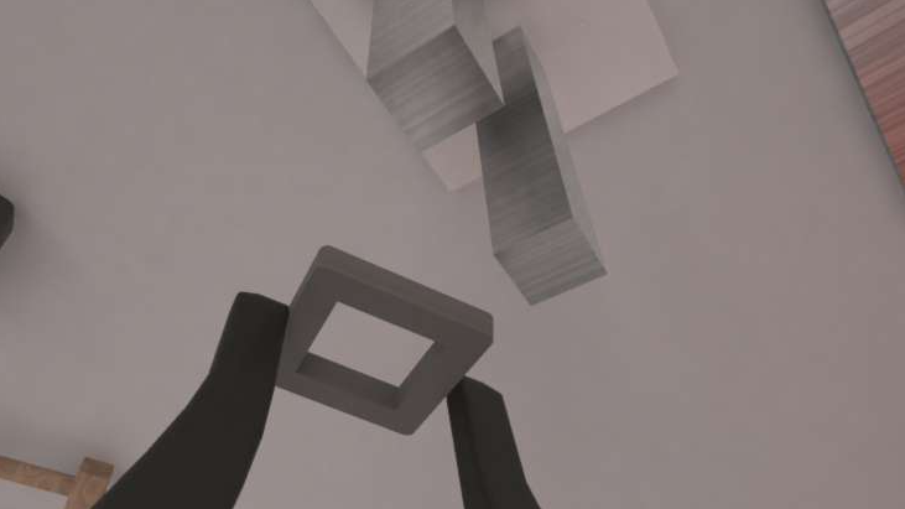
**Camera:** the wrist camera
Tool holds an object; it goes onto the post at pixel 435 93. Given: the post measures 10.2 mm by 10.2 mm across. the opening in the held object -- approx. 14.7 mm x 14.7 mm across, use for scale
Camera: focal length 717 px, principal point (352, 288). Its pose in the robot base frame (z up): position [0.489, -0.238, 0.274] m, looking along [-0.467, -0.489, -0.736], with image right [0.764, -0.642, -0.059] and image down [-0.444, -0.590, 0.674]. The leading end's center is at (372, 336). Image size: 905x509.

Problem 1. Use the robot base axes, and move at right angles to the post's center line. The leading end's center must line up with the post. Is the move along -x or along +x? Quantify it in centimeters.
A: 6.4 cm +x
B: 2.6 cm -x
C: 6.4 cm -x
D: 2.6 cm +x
D

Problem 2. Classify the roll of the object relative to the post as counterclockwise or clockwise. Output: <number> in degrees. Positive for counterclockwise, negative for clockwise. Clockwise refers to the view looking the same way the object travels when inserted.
31

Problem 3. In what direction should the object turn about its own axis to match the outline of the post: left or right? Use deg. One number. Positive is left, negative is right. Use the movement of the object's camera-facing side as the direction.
-31

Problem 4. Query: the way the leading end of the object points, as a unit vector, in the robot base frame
[0.06, -0.05, -1.00]

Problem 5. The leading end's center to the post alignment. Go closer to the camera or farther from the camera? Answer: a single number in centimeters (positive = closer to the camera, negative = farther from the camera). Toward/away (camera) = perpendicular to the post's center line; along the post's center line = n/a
3.4

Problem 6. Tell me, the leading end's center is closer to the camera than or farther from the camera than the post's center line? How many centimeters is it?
Farther, 3.4 cm

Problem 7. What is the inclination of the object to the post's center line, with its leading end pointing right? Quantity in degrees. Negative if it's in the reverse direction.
4

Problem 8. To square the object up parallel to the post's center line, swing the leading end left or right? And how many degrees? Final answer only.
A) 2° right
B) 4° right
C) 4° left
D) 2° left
C

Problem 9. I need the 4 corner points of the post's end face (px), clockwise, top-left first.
(366, 80), (454, 24), (504, 106), (419, 153)

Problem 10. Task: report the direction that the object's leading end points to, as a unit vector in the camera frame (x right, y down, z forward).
[0.14, -0.67, 0.73]

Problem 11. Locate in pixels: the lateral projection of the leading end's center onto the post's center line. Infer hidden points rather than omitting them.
(436, 102)

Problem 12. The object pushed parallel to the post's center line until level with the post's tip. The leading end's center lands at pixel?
(372, 325)
